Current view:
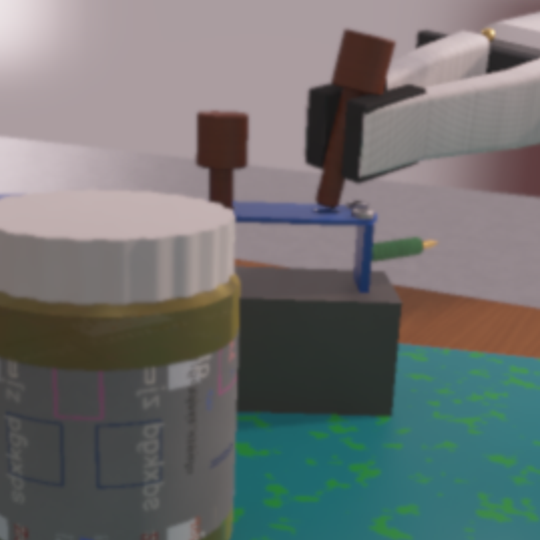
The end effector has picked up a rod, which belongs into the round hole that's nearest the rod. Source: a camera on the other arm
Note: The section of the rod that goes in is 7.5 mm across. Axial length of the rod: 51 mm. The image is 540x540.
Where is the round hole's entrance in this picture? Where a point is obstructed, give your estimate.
[325, 211]
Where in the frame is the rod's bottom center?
[326, 205]
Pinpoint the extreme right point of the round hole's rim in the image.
[338, 212]
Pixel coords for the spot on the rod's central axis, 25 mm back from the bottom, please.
[347, 123]
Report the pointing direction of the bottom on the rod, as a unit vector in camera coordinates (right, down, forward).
[-0.22, 0.91, 0.34]
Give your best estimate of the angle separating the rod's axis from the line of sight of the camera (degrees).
80
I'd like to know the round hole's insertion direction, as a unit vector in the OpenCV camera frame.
[-0.03, 0.94, 0.33]
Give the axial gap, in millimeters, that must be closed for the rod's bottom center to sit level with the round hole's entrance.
1.7 mm
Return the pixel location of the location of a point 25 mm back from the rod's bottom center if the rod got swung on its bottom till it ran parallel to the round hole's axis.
[331, 121]
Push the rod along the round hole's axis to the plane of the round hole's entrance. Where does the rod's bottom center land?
[325, 211]
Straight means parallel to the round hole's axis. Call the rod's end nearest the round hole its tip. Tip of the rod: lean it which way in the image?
Right
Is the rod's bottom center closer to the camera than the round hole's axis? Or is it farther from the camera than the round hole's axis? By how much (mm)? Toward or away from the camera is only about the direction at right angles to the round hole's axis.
Can't tell exactly from this view: somewhere between 3.0 mm closer and 12.0 mm farther. I'd look again from closer, or from another side.
